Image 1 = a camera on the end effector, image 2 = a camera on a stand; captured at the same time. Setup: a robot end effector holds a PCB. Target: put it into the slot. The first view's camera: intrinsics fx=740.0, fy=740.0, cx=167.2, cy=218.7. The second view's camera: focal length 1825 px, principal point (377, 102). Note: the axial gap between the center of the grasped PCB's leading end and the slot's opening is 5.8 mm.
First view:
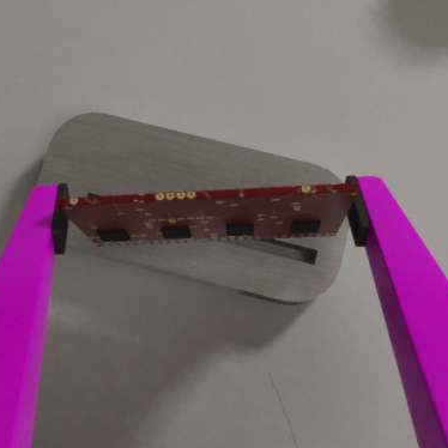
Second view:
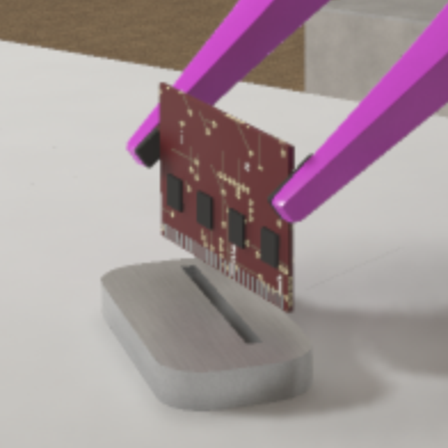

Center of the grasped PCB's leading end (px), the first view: (214, 238)
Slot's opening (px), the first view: (199, 228)
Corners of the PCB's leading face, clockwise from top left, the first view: (101, 240), (331, 229), (331, 236), (101, 246)
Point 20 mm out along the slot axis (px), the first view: (200, 210)
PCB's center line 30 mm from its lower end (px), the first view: (207, 207)
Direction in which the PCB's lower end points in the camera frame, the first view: [0.11, 0.23, 0.97]
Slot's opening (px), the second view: (219, 302)
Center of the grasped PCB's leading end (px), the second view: (224, 272)
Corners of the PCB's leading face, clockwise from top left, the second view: (163, 236), (168, 235), (291, 311), (285, 312)
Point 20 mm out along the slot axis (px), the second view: (216, 220)
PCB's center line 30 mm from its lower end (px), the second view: (223, 153)
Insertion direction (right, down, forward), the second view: [0.01, 0.97, 0.23]
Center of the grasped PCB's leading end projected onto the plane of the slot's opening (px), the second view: (224, 295)
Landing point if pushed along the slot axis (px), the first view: (214, 242)
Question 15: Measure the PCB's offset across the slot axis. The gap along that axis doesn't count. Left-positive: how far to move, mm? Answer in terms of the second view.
1.4 mm
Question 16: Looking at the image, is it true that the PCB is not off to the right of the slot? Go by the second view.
No
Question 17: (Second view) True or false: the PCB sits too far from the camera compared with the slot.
True
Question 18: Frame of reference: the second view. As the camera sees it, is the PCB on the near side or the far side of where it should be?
the far side
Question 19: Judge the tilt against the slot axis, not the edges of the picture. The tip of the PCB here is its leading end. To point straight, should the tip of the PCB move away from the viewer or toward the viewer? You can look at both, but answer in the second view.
toward
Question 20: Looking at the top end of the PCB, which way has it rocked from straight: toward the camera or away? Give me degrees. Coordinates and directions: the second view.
Toward the camera, 5°
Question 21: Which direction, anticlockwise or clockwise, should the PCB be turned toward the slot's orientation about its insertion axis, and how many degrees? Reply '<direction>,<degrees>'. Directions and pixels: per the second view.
clockwise,16
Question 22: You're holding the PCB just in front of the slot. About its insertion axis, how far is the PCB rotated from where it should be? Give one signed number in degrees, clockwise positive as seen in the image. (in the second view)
-16°
